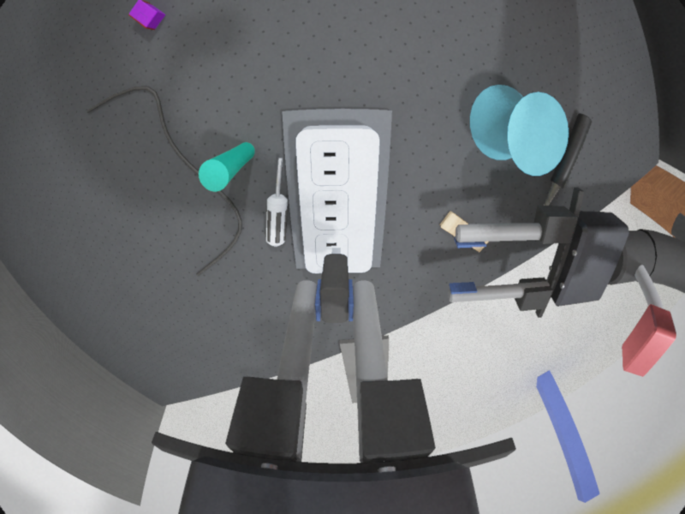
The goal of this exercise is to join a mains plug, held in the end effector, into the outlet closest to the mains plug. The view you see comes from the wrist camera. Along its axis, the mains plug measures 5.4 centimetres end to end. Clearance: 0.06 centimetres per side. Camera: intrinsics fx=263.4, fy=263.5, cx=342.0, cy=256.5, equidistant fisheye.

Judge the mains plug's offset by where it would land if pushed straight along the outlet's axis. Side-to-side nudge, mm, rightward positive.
-3.5 mm

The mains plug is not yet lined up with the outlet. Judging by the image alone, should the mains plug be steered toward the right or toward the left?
Toward the left

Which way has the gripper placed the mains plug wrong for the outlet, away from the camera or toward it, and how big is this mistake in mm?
Toward the camera, 6.8 mm.

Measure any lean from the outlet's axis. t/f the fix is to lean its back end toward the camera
false

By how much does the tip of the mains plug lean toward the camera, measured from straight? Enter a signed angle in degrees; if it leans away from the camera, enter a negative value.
-4°

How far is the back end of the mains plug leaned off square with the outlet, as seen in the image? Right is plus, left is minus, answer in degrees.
-2°

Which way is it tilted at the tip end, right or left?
right
